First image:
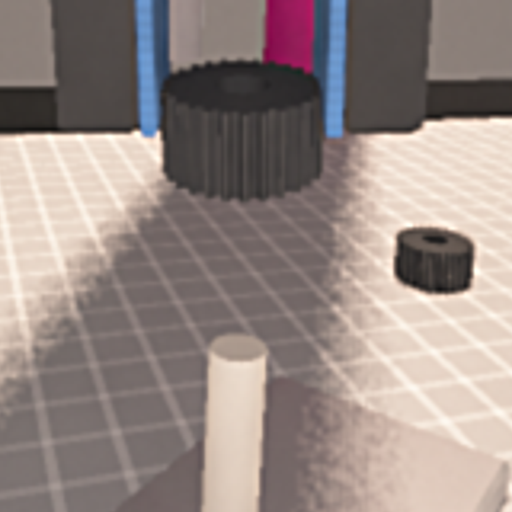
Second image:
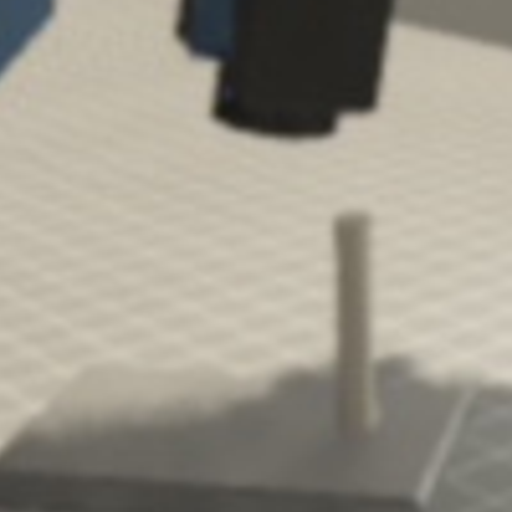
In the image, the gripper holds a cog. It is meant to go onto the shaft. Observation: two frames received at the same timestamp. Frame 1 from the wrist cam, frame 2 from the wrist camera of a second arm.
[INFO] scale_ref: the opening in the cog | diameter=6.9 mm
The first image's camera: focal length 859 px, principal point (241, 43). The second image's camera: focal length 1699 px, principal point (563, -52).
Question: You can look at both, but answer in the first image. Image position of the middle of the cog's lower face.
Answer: (242, 165)
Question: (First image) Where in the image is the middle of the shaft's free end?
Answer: (238, 347)
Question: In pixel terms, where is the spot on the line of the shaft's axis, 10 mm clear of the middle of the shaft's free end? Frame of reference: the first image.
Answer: (242, 267)
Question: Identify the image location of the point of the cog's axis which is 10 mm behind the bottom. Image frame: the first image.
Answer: (242, 93)
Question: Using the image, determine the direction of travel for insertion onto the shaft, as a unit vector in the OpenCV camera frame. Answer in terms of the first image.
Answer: [-0.05, 0.99, 0.14]
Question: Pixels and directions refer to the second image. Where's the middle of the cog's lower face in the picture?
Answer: (274, 123)
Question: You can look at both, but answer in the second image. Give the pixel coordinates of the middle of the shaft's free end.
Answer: (353, 218)
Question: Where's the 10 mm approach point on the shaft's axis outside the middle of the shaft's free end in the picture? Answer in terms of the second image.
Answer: (352, 161)
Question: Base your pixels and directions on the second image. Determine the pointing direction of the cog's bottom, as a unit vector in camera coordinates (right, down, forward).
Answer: [-0.16, 0.98, 0.13]
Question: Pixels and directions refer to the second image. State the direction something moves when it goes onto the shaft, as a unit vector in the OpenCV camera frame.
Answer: [-0.01, 0.99, 0.15]
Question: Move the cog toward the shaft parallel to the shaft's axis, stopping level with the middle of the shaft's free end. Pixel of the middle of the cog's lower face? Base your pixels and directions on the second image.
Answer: (276, 229)
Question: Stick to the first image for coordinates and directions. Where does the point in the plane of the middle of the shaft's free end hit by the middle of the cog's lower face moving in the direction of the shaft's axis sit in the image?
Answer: (235, 297)
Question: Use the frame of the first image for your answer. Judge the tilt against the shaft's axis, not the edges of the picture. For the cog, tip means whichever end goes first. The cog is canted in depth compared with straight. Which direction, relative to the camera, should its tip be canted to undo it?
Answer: Toward the camera
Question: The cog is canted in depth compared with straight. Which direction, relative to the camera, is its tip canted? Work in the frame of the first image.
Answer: Away from the camera
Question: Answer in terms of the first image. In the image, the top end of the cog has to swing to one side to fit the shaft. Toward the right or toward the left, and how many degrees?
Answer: Toward the right, 3°
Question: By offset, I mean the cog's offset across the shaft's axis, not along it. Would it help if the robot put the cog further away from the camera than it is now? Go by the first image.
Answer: No
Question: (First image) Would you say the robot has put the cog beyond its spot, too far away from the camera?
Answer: Yes
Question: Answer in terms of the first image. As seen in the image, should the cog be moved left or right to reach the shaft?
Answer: Right
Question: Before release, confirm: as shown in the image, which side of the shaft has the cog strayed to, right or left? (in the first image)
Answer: Left
